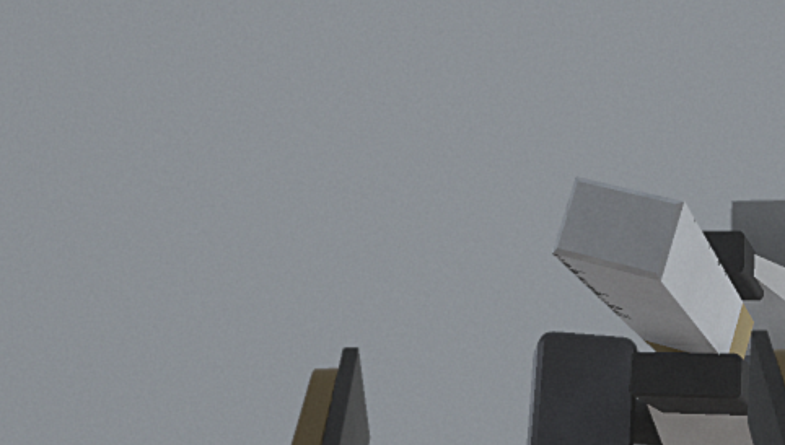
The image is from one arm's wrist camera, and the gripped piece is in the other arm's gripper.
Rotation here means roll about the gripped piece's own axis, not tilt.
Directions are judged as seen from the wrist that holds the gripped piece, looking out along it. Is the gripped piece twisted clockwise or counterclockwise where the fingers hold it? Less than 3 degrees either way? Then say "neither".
counterclockwise
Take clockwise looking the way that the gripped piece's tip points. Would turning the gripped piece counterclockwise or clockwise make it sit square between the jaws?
clockwise
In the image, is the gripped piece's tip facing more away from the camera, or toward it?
toward
